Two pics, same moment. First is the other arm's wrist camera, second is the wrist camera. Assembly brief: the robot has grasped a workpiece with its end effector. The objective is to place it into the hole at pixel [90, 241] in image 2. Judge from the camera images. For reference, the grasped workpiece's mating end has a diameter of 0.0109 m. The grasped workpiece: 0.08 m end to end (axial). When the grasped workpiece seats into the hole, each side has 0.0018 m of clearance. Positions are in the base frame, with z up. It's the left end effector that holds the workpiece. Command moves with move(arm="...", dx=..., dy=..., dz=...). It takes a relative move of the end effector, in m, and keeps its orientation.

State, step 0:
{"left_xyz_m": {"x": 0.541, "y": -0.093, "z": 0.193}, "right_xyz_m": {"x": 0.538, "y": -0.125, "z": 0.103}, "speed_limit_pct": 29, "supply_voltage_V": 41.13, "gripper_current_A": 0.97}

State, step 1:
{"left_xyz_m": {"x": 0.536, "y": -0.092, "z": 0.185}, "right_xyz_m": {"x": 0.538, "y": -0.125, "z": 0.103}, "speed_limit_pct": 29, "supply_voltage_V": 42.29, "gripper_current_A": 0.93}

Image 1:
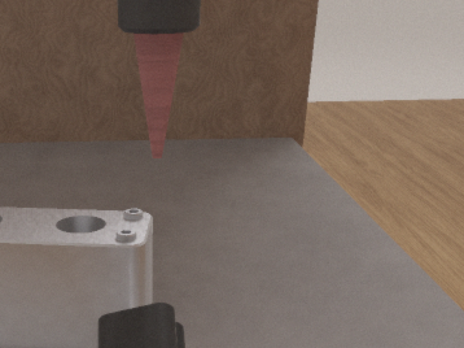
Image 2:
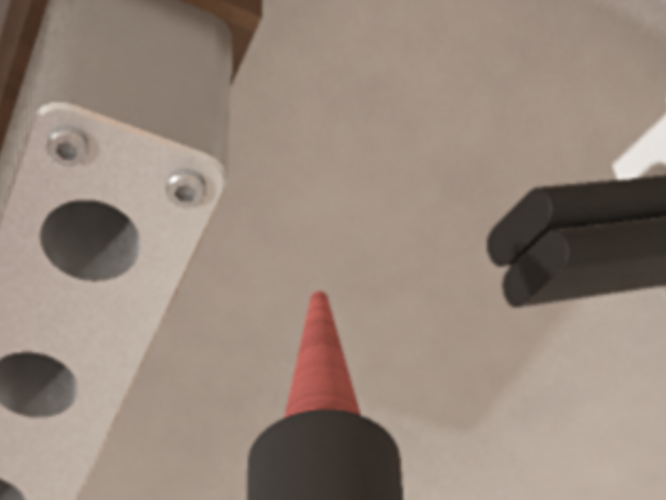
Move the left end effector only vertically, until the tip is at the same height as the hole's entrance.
move(arm="left", dx=0.000, dy=0.000, dz=-0.026)

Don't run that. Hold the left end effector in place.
move(arm="left", dx=0.000, dy=0.000, dz=0.000)
